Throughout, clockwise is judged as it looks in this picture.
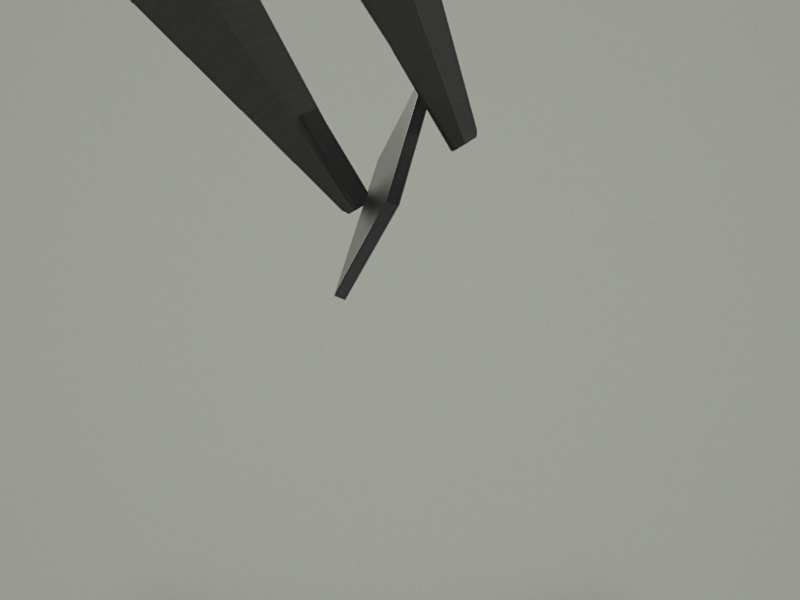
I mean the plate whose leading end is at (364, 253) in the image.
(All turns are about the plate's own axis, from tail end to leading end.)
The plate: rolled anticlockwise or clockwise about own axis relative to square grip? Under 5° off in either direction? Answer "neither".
anticlockwise
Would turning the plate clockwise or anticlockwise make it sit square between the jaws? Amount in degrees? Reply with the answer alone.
clockwise, 24°
